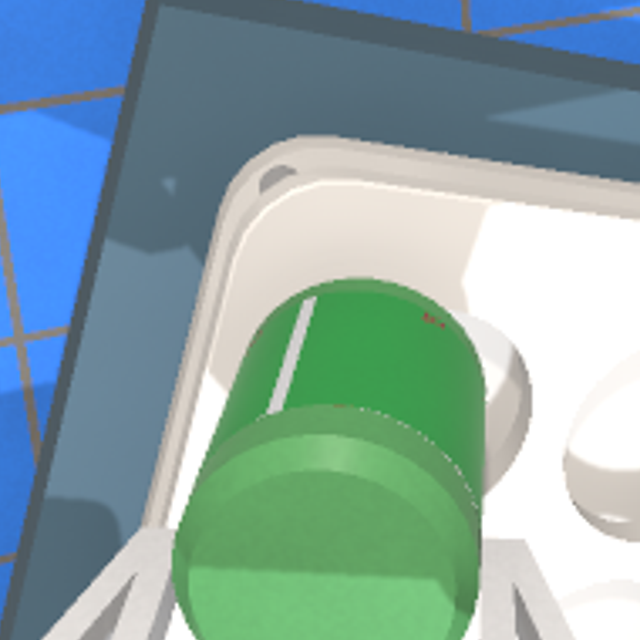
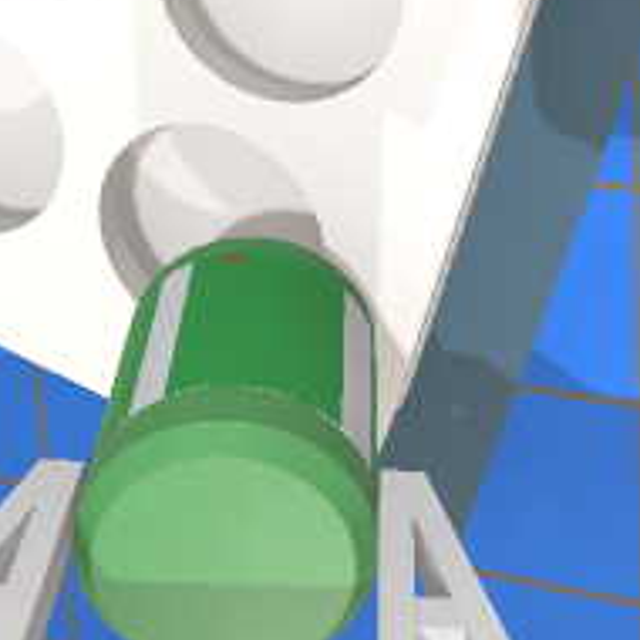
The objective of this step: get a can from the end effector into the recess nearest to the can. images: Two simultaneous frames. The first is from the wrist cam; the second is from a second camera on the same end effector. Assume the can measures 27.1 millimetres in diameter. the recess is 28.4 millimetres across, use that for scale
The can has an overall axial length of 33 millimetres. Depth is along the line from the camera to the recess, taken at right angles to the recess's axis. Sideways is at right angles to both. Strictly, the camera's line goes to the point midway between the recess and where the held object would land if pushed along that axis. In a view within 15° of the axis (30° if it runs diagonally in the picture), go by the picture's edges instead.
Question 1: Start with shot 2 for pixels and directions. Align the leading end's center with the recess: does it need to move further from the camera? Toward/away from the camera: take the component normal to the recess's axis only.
no
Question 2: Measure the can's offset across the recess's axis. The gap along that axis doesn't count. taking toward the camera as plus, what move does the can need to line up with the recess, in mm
+3.2 mm
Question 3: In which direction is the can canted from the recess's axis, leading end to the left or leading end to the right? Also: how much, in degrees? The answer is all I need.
16° left
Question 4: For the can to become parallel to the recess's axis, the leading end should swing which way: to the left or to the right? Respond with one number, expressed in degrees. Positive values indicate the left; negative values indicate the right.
-16
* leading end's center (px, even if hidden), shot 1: [364, 382]
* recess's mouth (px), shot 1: [418, 421]
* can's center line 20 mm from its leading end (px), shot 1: [341, 496]
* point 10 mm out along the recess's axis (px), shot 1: [441, 472]
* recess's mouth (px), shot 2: [208, 237]
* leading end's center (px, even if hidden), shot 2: [254, 334]
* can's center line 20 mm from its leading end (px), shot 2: [237, 462]
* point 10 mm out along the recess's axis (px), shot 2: [168, 285]
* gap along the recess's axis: 3.8 mm
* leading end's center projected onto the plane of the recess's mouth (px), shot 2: [267, 315]
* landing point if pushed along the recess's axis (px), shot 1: [357, 364]
